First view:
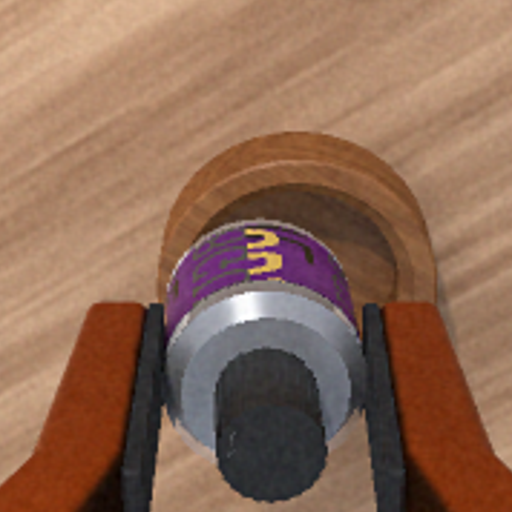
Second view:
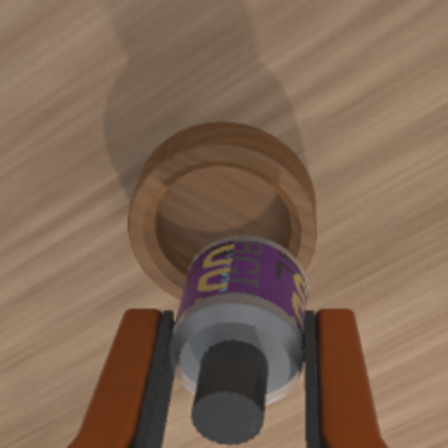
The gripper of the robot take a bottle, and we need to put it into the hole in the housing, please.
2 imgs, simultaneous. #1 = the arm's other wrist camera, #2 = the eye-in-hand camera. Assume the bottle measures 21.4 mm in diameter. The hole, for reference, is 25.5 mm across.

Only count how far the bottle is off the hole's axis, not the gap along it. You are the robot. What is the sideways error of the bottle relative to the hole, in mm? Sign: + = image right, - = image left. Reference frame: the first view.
-4.8 mm
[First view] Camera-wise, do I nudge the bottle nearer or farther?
farther
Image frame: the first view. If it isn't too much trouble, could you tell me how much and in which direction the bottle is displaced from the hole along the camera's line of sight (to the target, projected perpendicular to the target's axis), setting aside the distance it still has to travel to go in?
4.1 mm toward the camera
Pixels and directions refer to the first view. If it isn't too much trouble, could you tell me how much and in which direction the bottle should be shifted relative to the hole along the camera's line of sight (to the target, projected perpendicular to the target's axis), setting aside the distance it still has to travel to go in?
4.1 mm away from the camera
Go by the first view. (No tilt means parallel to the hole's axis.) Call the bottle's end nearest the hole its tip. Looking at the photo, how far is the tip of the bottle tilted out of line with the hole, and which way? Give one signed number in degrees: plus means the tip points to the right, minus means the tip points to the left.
-2°
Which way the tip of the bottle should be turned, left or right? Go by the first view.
It should be turned to the right.
